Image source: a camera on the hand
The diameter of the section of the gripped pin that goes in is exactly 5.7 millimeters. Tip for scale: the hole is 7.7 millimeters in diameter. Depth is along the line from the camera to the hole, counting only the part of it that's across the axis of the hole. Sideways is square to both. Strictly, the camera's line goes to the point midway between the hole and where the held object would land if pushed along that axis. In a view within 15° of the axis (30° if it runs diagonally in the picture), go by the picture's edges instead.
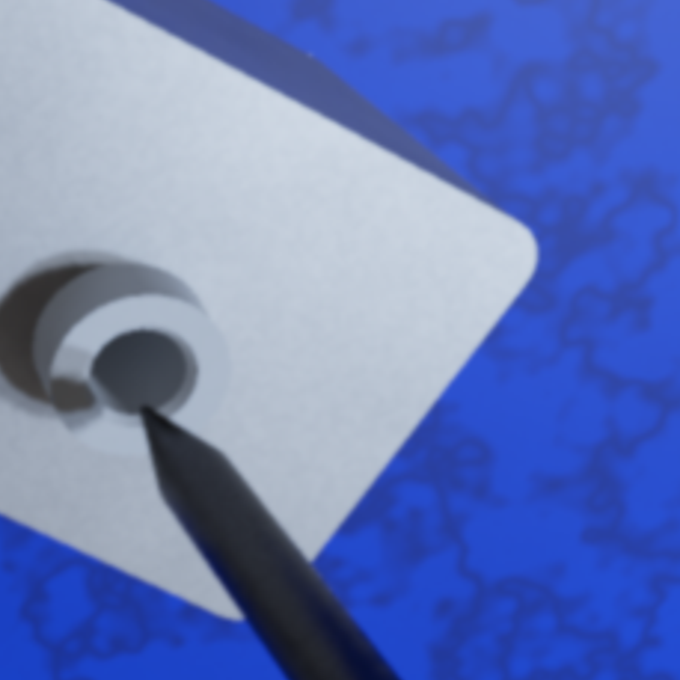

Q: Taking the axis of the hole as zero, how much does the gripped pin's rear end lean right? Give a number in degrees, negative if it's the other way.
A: 5
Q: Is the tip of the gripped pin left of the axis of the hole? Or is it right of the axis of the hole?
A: Left
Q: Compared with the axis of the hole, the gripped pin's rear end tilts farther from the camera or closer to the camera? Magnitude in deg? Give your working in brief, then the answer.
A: If it were straight, the gripped pin would be seen about 36° from end-on
It's seen about 43° from end-on
Its rear end leans 43 - 36 = 7° farther from the camera, so its leading end points closer to the camera
=> Farther, 7°
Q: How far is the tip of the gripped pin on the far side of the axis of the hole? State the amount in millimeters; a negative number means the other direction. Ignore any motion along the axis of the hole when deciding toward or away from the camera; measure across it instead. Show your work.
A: Leading end at (144, 409), hole at (140, 377)
Gap along the axis ≈ 1.4 mm
Pushed straight in, it lands at (138, 399)
Its miss has a component of 19.3 px farther from the camera
Scale that way ≈ 11.05 px/mm
Offset = 19.3 / 11.05 = 1.7 mm
=> 1.7
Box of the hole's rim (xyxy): [91, 333, 189, 419]
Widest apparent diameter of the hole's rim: 100 px
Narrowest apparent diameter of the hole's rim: 84 px
